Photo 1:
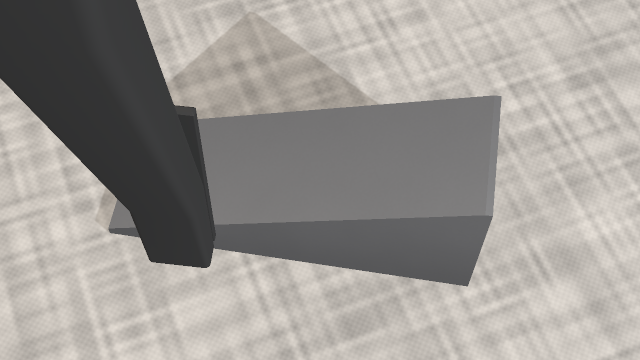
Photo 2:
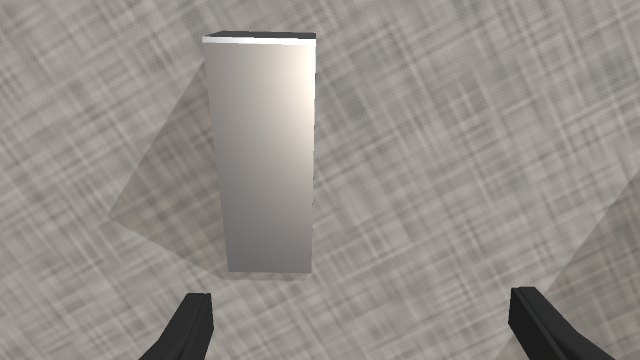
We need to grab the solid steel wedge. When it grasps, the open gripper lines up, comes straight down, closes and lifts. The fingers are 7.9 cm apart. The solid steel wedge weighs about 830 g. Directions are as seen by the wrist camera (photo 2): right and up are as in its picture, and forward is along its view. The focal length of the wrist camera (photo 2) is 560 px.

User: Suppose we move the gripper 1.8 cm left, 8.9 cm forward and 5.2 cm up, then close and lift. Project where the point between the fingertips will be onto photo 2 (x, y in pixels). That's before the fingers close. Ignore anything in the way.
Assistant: [304, 137]

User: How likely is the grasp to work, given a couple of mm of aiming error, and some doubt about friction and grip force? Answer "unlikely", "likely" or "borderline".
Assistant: likely
